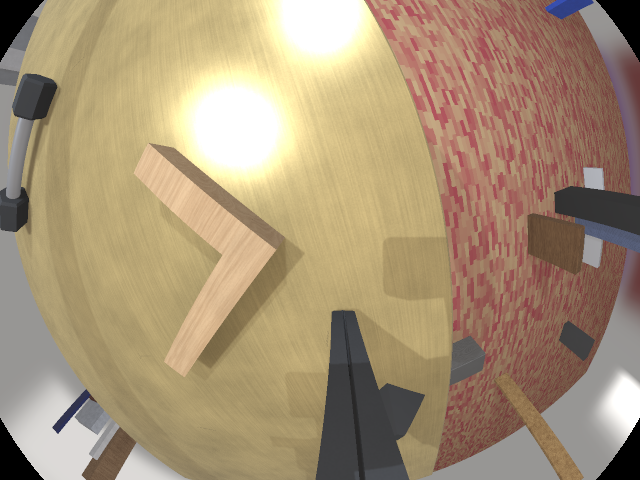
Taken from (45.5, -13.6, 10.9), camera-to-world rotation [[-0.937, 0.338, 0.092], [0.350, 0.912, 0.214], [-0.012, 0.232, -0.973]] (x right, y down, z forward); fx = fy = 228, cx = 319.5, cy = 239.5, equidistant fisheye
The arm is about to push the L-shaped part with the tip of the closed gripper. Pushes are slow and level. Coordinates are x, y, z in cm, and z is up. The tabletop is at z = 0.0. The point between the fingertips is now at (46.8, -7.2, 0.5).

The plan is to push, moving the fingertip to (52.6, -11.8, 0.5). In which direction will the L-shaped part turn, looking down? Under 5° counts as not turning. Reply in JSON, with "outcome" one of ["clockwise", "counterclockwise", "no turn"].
{"outcome": "no turn"}
